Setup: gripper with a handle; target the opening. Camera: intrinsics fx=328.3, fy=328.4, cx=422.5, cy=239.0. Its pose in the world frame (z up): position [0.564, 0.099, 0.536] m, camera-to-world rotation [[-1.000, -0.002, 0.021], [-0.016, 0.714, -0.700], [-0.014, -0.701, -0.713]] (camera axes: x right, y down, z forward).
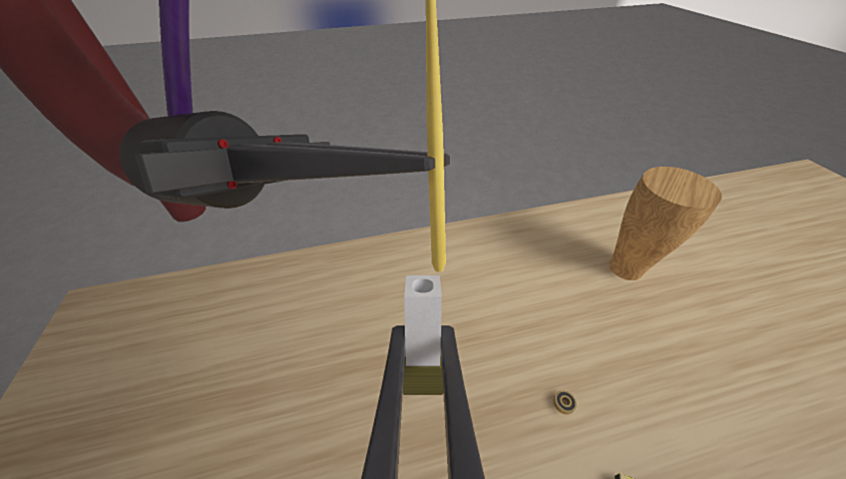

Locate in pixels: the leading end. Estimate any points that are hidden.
(439, 269)
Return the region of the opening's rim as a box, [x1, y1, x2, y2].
[412, 278, 433, 292]
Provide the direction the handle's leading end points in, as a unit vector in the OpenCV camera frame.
[0.04, 0.95, 0.31]
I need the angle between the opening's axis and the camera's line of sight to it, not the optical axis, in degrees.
60°
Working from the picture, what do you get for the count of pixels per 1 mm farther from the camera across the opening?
1.2
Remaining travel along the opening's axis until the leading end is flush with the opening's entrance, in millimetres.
1.9 mm
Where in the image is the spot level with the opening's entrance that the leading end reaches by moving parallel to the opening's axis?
(438, 273)
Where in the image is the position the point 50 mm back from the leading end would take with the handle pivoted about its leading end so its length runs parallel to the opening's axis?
(441, 159)
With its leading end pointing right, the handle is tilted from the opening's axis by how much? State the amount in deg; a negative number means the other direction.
3
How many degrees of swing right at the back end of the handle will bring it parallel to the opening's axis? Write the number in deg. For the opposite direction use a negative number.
3
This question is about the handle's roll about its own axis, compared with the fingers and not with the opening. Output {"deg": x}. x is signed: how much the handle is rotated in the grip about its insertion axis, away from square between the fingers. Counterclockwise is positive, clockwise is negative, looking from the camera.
{"deg": 26}
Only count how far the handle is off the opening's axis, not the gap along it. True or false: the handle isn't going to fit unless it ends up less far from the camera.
True
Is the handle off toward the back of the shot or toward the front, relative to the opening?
Toward the back
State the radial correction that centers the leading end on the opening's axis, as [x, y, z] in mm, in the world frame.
[7.2, 10.3, 4.4]
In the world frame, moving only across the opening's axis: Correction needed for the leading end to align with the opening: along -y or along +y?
+y
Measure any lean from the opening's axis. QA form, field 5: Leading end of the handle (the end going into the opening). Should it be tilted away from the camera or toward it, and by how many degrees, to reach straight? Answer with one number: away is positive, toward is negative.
4°
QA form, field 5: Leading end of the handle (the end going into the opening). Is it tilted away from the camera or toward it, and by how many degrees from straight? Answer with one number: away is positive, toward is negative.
-4°
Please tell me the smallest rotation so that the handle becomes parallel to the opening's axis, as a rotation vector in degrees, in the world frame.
[-4, -2, -1]
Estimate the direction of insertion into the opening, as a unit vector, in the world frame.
[0.01, 0.39, -0.92]
